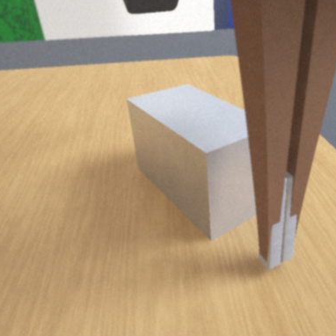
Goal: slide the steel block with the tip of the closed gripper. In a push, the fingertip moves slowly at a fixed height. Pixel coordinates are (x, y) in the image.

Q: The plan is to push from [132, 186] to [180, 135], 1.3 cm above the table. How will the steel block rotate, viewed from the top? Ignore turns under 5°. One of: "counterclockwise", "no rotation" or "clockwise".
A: clockwise
